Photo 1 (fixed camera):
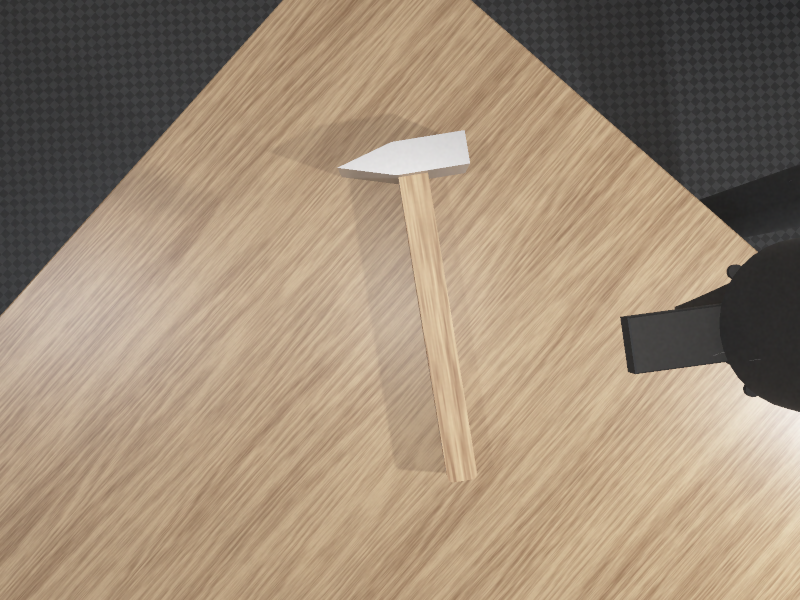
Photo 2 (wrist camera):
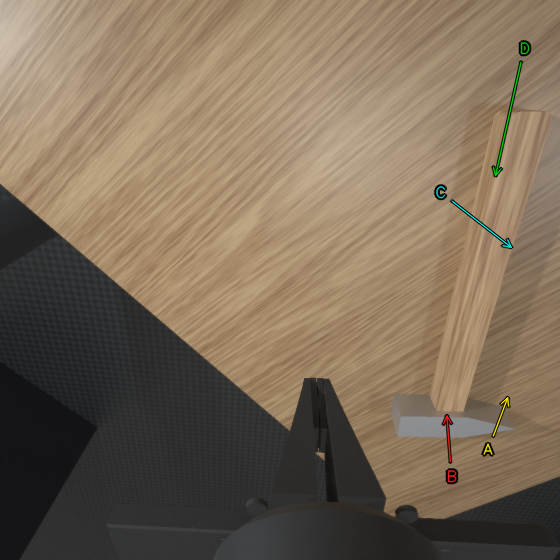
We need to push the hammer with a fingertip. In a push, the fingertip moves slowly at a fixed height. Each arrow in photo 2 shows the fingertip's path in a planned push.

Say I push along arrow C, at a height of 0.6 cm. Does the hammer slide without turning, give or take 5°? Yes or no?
No
